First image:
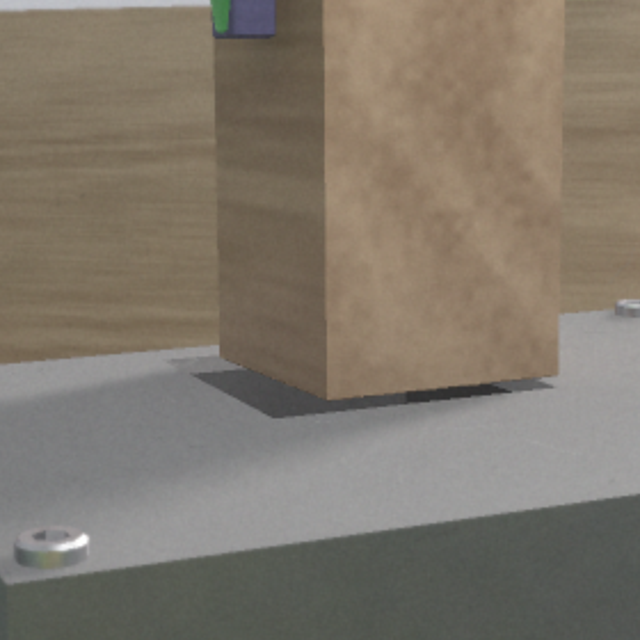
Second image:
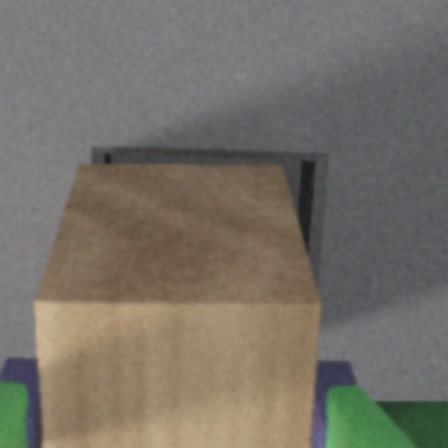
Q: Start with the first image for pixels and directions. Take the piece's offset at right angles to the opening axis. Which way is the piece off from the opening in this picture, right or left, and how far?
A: Right, 4.4 mm
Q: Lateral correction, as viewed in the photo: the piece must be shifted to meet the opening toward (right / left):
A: Left
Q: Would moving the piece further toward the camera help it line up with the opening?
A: Yes
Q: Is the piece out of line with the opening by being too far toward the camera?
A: No
